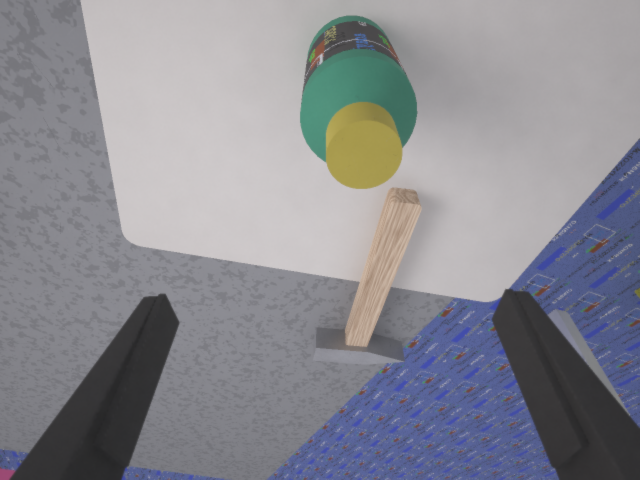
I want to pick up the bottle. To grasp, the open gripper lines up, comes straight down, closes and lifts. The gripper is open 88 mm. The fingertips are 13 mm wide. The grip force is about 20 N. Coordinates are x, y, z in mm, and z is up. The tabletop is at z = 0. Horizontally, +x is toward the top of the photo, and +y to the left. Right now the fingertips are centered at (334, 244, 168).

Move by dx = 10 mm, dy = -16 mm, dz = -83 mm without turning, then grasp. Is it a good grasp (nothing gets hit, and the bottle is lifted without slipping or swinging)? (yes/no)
yes
